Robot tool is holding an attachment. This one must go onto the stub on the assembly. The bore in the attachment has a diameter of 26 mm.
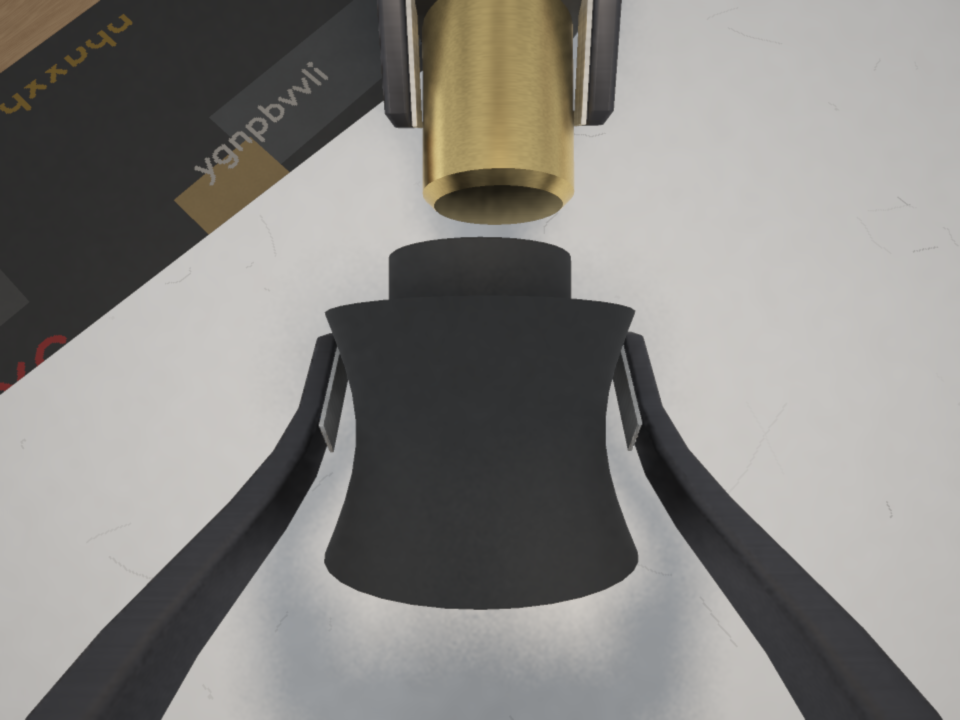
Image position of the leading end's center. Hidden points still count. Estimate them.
(479, 259)

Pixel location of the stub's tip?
(498, 207)

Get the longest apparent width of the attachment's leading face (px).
182

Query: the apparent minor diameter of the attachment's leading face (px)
39

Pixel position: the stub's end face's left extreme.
(434, 207)

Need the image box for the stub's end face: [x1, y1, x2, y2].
[433, 185, 563, 224]

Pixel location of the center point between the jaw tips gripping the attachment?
(480, 342)

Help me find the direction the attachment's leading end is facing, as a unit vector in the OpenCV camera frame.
[-0.01, -1.00, 0.03]

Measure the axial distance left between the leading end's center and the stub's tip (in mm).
5.9

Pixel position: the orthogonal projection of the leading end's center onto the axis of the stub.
(498, 243)

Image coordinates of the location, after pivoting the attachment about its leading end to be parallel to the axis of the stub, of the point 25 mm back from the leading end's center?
(480, 394)

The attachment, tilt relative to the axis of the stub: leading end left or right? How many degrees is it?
0 degrees

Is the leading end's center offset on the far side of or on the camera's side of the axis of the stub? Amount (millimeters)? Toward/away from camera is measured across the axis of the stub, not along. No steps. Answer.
12.1 mm to the far side

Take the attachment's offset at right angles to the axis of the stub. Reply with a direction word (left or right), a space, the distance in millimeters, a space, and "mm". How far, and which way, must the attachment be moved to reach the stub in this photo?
right 3.3 mm

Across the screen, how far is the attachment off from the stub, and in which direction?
3.3 mm to the left

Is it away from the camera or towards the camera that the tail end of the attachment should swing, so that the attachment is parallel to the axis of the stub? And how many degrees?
0 degrees
